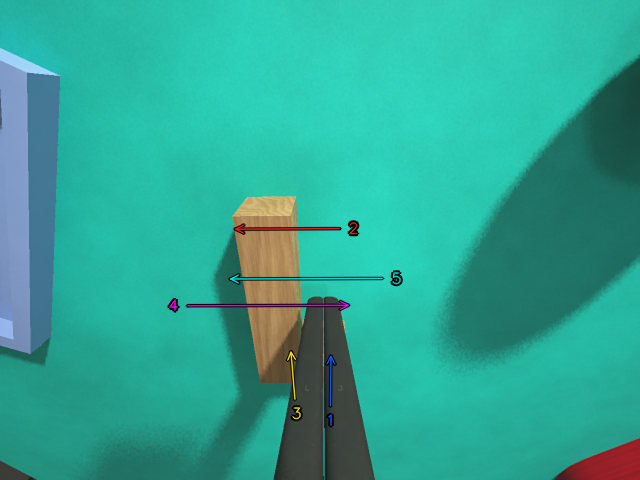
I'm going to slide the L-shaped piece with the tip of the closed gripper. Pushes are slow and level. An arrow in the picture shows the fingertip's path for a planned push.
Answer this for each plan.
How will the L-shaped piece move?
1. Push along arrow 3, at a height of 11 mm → It slides along with almost no turn.
